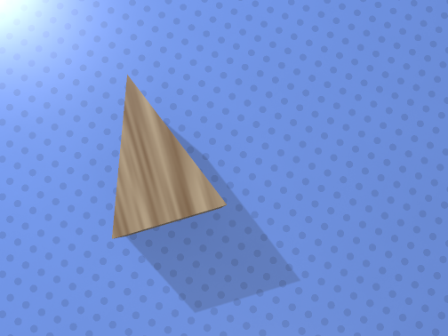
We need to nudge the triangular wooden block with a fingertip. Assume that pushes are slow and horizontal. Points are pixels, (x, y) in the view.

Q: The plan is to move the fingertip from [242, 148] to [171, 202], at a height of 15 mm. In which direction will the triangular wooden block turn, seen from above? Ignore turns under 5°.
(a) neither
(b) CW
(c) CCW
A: b
